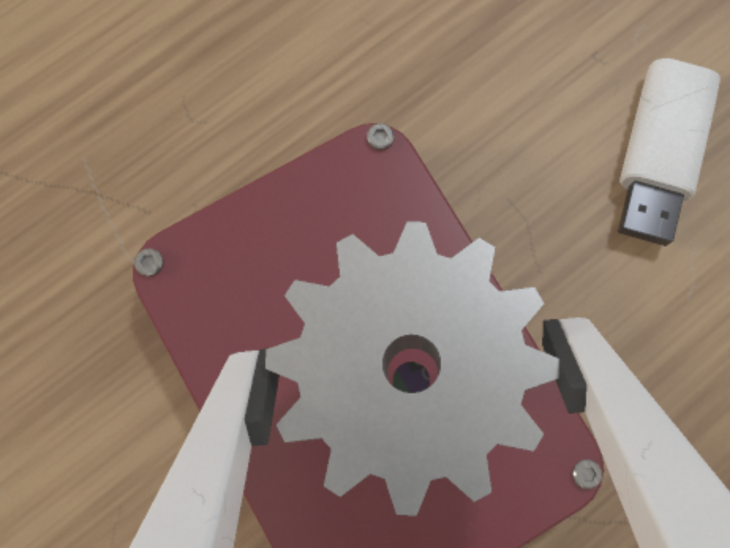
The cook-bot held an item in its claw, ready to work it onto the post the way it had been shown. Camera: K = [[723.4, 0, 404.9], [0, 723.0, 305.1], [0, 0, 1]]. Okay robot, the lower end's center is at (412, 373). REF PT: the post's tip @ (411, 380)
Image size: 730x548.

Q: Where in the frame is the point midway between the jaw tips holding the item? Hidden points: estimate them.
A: (409, 345)

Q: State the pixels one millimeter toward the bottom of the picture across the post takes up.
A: 6.1

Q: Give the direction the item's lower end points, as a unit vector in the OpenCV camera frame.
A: [0.02, 0.17, 0.99]

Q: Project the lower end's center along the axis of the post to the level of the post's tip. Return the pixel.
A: (412, 374)

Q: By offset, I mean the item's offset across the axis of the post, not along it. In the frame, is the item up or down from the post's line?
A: It's up from the line in the frame.

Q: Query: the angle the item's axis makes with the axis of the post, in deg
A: 2 degrees
